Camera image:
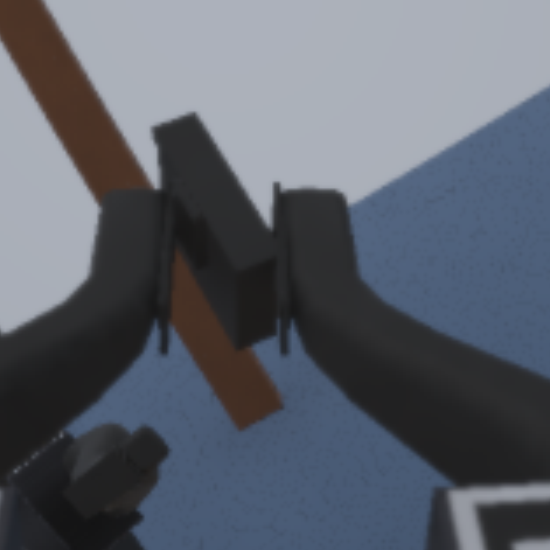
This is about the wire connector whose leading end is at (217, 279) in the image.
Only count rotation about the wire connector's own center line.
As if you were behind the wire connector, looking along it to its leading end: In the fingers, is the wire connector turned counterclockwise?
Yes
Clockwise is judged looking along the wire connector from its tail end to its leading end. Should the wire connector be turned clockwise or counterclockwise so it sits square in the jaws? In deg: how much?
26° clockwise
